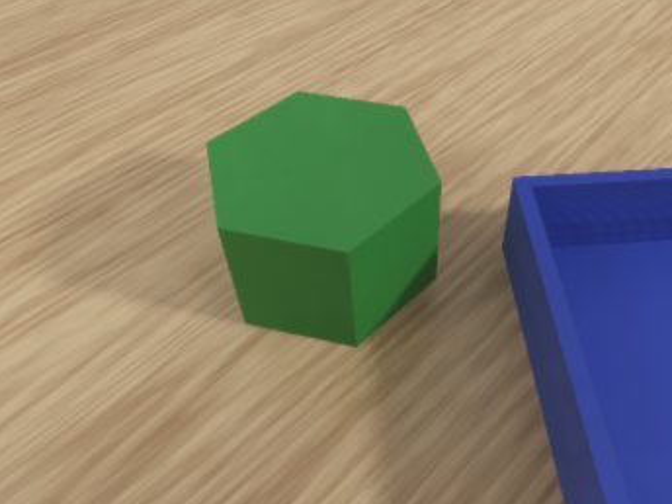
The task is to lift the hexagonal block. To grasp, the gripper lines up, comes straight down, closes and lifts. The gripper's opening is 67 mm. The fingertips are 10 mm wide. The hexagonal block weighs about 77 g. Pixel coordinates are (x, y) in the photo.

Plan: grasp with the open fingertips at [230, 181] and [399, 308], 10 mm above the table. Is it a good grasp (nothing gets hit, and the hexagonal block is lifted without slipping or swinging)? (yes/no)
yes
